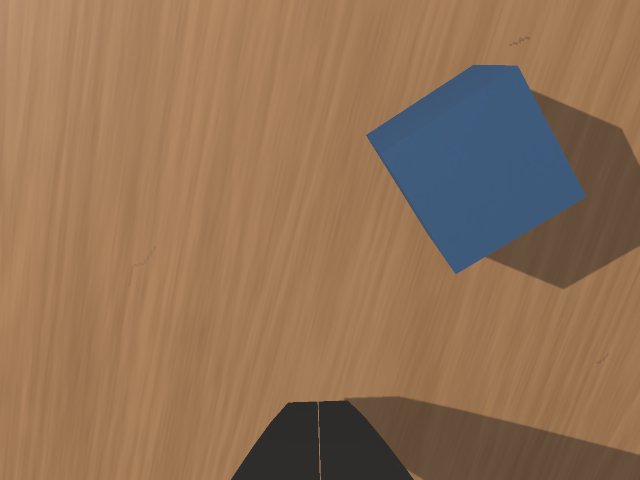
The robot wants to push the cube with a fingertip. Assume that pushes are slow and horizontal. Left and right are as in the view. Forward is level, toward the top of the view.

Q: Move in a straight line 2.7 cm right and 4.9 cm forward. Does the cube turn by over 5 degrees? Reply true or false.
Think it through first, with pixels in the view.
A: The push goes from (318, 414) to (445, 216).
In the view, it goes mostly up.
The center of mass is at (465, 162). Projected to the push's height, it's at (461, 160).
The push's line passes right of the center of mass.
Pushing up, right of the center of mass, turns it counterclockwise.
Answer: true
